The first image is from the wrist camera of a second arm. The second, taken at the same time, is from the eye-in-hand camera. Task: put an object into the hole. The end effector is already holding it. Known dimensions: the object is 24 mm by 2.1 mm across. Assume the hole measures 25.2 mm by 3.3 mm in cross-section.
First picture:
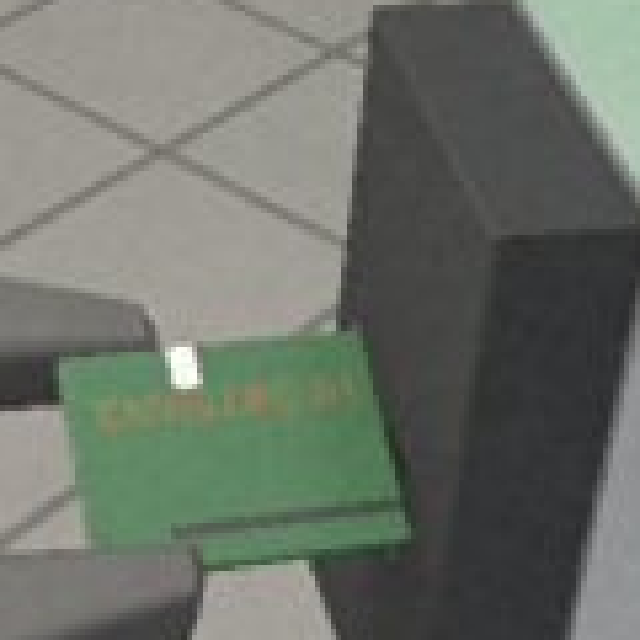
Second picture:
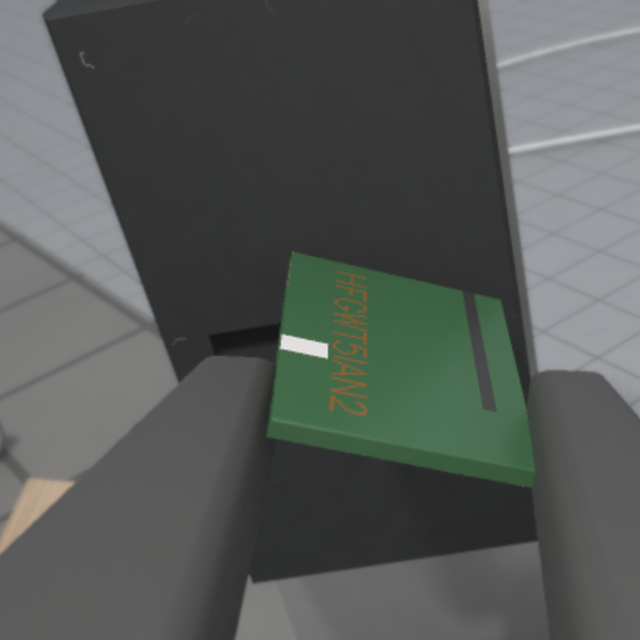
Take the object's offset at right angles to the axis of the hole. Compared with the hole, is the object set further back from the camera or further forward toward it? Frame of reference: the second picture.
Further forward
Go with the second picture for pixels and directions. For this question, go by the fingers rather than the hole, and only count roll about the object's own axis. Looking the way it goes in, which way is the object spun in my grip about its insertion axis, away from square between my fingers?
Clockwise
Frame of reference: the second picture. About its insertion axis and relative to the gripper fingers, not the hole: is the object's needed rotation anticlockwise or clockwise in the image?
anticlockwise
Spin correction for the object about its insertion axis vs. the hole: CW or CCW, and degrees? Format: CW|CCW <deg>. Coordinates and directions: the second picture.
CCW 26
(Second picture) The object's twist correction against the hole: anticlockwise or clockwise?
The twist correction is anticlockwise.
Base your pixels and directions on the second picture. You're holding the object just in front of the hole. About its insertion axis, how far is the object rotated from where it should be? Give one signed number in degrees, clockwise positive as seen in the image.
+26°
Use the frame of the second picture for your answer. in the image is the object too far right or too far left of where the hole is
too far right
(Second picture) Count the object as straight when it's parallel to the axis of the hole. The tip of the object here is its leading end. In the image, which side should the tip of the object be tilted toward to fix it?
Right
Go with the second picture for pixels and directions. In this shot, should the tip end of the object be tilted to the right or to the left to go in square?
It should be tilted to the right.
